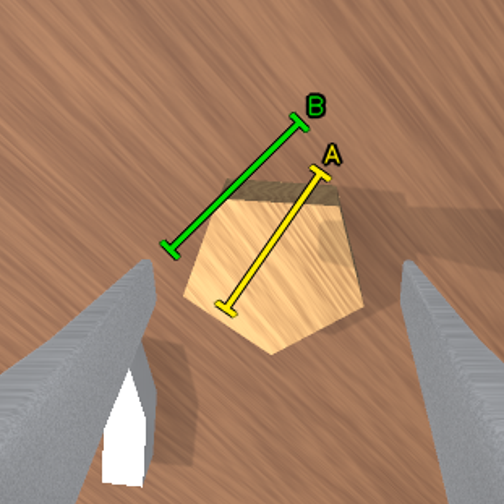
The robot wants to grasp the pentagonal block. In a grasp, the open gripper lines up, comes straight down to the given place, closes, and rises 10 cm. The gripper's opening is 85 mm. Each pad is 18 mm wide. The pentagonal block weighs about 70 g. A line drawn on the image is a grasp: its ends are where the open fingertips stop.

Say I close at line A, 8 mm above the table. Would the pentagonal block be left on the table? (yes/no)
no
